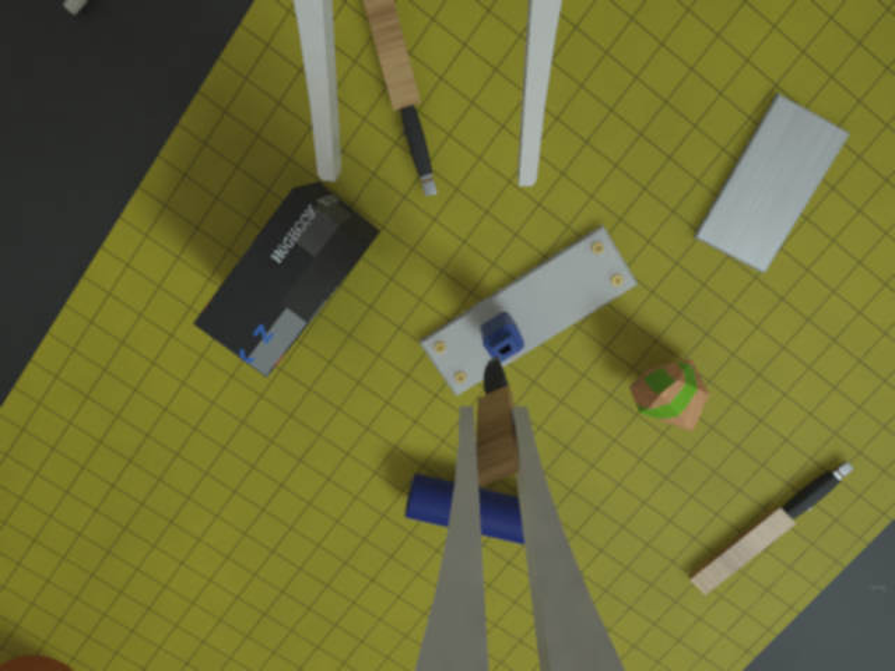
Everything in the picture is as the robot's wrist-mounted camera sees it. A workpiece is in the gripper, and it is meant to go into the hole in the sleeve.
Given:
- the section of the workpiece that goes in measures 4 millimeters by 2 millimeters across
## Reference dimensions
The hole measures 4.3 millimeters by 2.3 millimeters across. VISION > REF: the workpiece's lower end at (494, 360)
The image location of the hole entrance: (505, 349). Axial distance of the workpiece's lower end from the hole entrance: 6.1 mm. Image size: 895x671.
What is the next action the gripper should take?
Swing the workpiece's back end 3.8° to the right, pivoting on its tip. Roll it 7.1° anticlockwise, as seen from its back end. Shift the workpiece 4.1 mm to the right and 0.7 mm nearer to the camera. Then guide it straight in.
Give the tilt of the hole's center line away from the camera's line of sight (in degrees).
16.4°
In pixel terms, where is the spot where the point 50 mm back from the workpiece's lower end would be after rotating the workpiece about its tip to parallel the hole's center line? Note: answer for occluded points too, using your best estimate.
(507, 420)
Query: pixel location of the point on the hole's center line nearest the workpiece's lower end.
(507, 355)
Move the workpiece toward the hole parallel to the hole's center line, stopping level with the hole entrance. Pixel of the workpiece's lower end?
(493, 355)
